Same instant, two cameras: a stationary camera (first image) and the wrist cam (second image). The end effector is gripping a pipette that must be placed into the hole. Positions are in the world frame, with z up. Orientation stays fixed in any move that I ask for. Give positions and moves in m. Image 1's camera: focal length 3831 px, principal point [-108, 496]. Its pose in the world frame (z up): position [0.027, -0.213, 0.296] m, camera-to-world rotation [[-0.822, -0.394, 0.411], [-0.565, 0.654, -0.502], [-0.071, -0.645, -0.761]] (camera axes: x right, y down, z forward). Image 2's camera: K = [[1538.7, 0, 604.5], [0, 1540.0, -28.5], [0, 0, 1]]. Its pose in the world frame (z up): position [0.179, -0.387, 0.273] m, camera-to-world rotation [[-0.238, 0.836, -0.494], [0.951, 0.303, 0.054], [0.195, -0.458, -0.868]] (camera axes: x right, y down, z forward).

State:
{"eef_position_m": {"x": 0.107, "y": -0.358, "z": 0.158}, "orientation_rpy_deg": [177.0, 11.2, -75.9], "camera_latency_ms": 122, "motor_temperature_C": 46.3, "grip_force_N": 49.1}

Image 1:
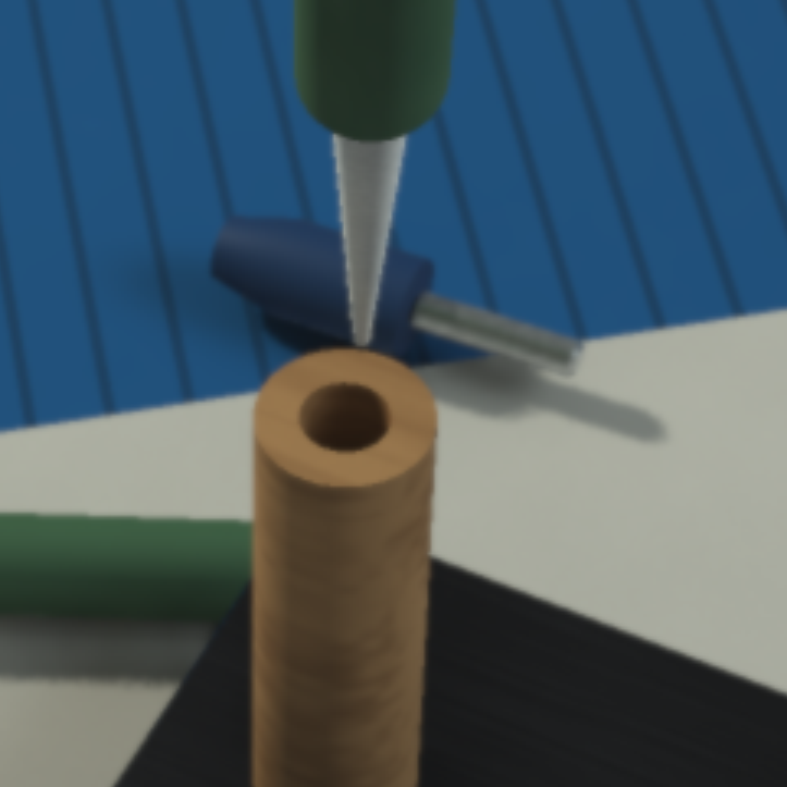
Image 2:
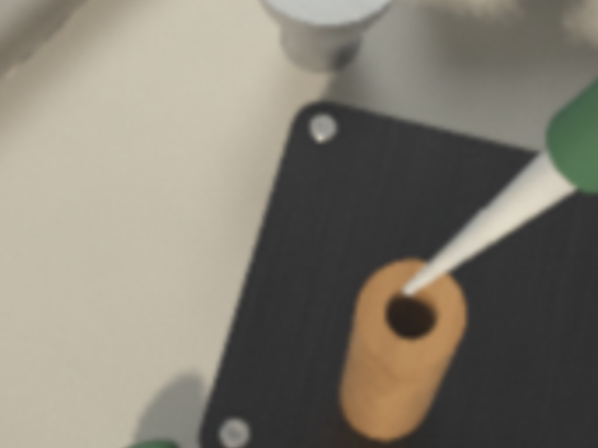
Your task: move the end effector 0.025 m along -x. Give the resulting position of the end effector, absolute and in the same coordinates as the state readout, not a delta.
{"x": 0.082, "y": -0.358, "z": 0.158}
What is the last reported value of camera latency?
122 ms
